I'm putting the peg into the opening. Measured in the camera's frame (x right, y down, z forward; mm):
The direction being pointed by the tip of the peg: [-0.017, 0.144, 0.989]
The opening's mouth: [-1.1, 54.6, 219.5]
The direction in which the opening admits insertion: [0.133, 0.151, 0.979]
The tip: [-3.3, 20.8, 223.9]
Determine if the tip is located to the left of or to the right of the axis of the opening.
left

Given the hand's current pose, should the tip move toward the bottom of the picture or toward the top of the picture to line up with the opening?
down

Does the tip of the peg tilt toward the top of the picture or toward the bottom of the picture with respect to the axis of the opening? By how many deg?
0.5° up

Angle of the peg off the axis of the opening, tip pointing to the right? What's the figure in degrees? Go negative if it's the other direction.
-8.6
